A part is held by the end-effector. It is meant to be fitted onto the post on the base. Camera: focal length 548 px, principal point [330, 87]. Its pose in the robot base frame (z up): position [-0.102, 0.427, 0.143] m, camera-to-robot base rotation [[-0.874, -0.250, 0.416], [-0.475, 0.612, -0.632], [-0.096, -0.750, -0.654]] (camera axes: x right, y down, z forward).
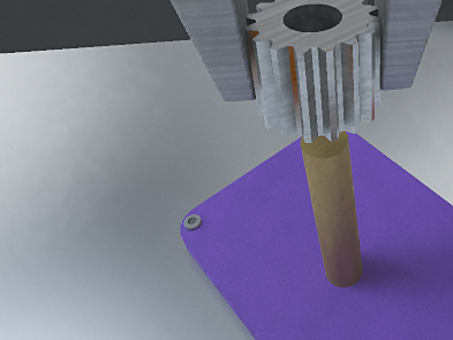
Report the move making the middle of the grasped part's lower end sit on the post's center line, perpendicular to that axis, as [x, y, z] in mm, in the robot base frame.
[-0.3, 0.6, 0.0]

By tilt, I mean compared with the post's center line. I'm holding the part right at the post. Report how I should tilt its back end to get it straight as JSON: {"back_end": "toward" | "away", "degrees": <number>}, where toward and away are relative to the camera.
{"back_end": "toward", "degrees": 5}

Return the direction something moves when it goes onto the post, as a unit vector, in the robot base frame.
[0.00, 0.00, -1.00]

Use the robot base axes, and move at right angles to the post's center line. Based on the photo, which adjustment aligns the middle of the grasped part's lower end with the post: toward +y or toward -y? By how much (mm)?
1 mm +y

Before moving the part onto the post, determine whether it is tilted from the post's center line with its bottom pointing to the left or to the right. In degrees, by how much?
3 deg left

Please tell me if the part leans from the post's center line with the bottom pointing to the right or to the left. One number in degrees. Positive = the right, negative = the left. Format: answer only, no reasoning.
-3

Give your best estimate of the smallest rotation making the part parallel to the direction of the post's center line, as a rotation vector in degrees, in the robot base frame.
[-6, 0, 0]

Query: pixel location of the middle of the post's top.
[324, 140]

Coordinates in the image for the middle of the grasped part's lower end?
[318, 102]

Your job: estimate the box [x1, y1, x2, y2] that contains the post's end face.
[300, 123, 348, 158]

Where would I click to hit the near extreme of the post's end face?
[326, 157]

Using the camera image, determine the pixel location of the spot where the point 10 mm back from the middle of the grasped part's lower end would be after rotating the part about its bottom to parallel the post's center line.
[313, 65]

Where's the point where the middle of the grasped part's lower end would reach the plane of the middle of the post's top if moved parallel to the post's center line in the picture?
[324, 137]
